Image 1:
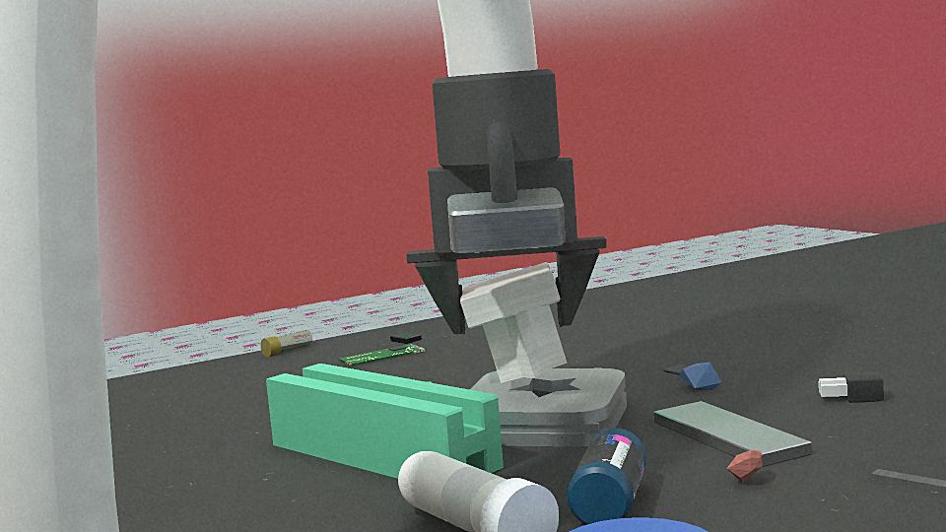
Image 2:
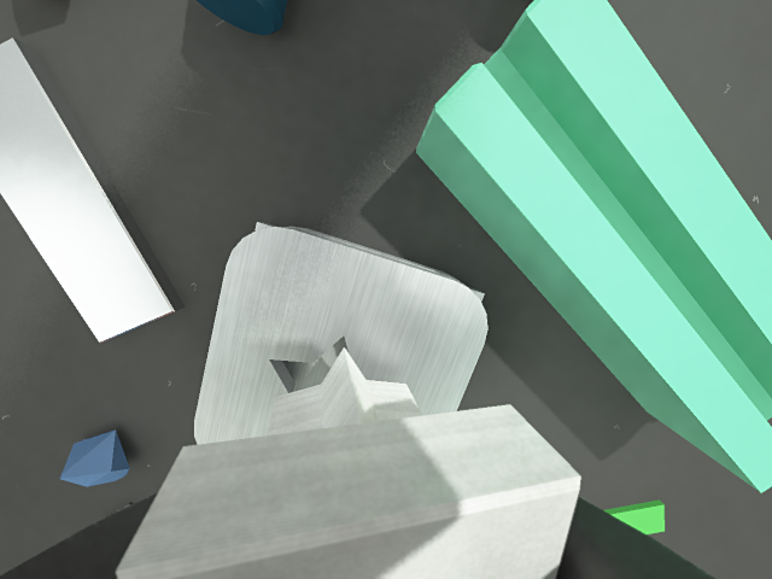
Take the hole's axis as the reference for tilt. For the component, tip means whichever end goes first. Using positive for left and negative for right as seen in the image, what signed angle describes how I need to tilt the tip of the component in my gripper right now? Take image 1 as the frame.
13°

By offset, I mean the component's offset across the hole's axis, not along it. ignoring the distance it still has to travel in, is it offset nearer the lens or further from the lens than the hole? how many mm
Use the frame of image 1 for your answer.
nearer the lens, 2.4 mm

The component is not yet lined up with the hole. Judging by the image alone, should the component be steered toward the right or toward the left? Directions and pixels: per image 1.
Toward the right

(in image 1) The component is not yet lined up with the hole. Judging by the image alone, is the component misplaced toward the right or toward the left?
Toward the left

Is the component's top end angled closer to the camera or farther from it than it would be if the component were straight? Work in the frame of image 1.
It's angled farther from the camera.

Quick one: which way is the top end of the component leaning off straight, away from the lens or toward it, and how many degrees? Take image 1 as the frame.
Away from the lens, 3°
